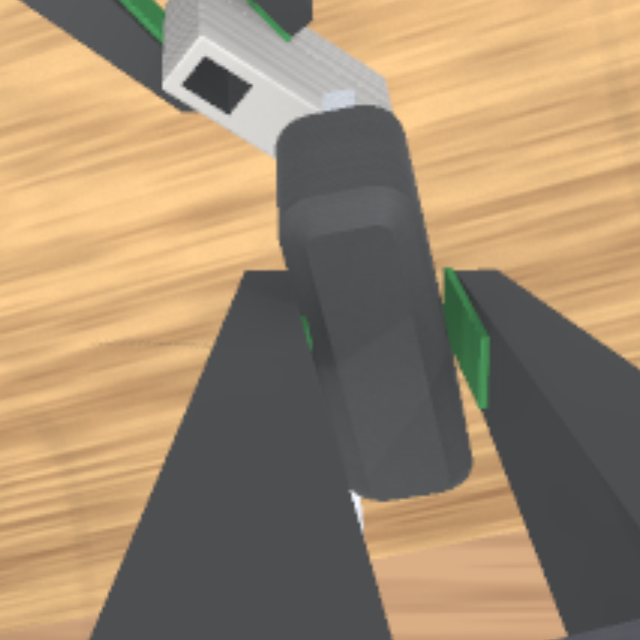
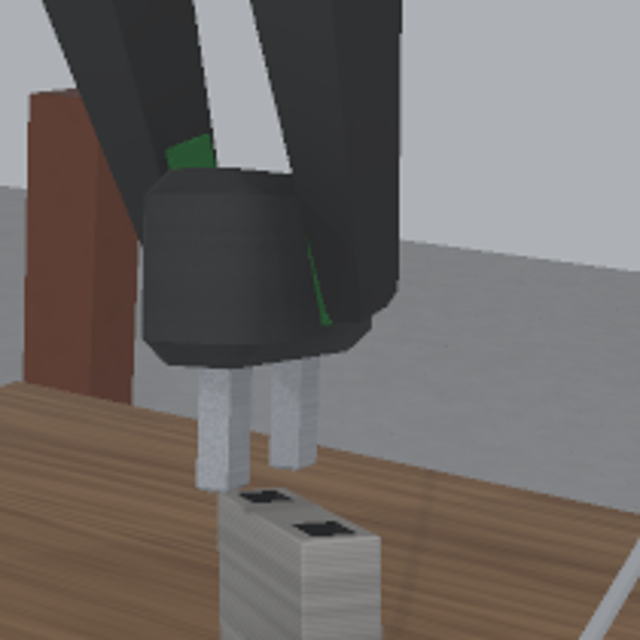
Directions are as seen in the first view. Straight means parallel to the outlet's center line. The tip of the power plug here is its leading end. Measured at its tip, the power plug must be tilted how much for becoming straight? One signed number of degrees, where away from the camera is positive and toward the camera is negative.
+2°
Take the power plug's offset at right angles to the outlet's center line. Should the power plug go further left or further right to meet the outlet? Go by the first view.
left
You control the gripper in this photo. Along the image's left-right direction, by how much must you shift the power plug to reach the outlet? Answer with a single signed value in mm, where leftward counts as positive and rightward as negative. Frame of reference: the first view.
+8.6 mm
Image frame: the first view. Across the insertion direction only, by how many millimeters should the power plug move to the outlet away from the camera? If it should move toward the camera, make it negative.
-7.9 mm
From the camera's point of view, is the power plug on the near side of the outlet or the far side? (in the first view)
The far side.
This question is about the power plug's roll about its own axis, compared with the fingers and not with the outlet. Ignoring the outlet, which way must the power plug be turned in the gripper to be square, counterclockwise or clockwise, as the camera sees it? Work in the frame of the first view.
It must be turned clockwise in the gripper.
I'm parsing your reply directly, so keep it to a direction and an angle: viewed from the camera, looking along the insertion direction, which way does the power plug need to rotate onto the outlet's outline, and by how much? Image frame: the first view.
counterclockwise 41°
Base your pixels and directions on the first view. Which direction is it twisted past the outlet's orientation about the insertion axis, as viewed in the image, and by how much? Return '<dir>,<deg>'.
clockwise,41
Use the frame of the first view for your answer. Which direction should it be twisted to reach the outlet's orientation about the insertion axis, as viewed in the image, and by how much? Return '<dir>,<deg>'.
counterclockwise,41
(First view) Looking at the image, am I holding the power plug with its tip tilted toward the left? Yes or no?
No
